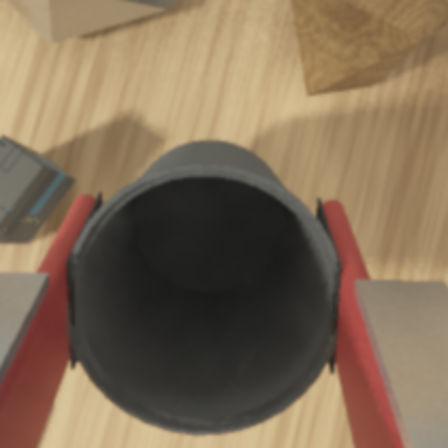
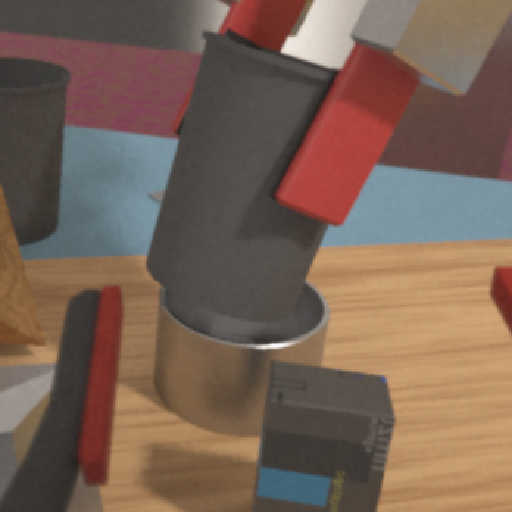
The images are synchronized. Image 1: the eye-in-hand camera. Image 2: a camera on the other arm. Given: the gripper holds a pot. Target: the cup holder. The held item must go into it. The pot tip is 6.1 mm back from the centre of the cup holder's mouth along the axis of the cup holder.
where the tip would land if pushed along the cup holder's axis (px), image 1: (210,218)
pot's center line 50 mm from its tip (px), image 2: (274,123)
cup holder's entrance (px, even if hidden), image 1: (207,250)

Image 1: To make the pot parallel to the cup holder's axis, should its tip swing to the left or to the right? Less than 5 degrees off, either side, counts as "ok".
ok
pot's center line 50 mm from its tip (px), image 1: (206,272)
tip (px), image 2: (218,284)
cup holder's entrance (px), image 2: (244,297)
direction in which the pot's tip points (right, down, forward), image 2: [-0.29, 0.93, 0.21]
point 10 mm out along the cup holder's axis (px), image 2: (247,268)

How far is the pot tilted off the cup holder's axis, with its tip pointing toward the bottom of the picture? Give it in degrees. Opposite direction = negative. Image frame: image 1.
-15

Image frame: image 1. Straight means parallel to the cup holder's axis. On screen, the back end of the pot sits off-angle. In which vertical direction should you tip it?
Up
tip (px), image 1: (209,217)

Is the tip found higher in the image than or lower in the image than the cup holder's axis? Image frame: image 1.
higher

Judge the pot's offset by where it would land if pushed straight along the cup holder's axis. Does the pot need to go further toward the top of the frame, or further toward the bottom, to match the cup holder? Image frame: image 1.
Further toward the bottom
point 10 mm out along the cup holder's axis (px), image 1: (206,250)
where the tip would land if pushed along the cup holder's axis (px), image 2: (216,302)

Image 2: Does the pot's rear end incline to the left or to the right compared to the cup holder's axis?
right

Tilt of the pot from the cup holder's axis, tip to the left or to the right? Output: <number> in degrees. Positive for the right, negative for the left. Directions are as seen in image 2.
-12
